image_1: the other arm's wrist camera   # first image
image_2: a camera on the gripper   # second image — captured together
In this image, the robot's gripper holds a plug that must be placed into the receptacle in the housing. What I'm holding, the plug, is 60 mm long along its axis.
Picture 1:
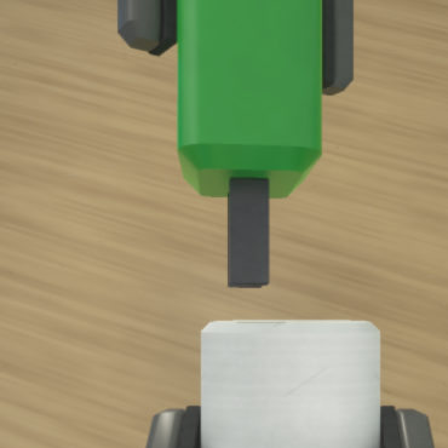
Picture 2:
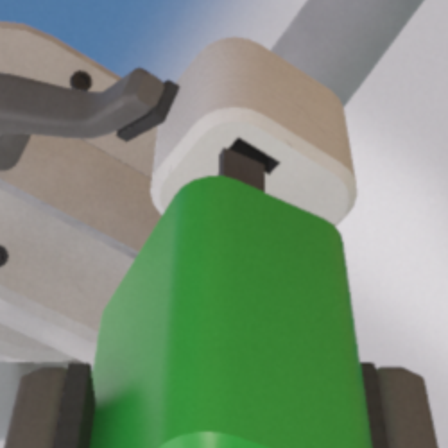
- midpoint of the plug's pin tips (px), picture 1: (247, 286)
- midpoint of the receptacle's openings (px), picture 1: (262, 321)
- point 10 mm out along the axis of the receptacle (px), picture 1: (262, 260)
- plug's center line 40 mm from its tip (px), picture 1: (247, 48)
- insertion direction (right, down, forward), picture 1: [0.00, 1.00, 0.00]
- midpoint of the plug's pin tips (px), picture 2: (220, 191)
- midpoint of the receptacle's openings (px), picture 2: (228, 185)
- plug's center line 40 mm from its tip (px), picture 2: (215, 411)
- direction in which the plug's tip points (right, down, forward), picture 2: [0.00, -0.63, 0.78]
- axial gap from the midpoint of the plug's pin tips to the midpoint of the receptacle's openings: 5.8 mm
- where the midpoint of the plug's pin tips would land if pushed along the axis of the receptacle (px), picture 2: (220, 167)
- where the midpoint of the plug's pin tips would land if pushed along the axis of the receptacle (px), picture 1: (247, 321)

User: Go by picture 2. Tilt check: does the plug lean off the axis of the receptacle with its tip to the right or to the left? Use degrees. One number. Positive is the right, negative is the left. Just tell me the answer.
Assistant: 0

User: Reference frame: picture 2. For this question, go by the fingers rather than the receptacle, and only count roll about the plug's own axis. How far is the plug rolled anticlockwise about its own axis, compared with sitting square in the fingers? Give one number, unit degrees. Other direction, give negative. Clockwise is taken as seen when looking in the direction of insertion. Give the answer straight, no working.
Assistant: -28

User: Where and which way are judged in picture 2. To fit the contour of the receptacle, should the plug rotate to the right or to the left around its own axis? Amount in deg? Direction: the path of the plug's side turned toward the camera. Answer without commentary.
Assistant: right, 8°

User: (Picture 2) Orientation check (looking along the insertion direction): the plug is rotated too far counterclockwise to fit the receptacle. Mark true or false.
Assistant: True

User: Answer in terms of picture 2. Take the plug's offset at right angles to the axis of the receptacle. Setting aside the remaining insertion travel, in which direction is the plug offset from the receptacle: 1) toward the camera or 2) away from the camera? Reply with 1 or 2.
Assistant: 1

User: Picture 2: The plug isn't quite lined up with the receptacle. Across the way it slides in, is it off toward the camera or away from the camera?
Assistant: toward

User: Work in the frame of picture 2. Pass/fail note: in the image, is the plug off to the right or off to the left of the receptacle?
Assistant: Off to the left

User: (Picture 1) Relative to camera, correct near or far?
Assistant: Near

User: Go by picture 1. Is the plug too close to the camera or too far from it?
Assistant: Too far
